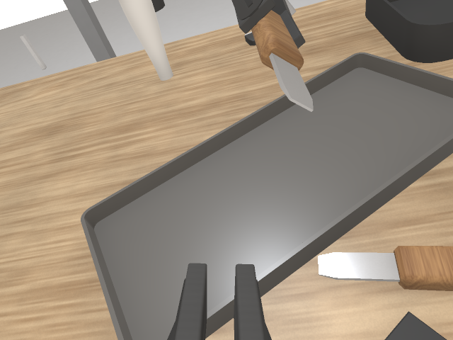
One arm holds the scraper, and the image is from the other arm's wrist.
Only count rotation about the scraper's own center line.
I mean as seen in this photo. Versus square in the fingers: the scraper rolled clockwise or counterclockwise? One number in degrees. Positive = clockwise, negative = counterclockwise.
-16
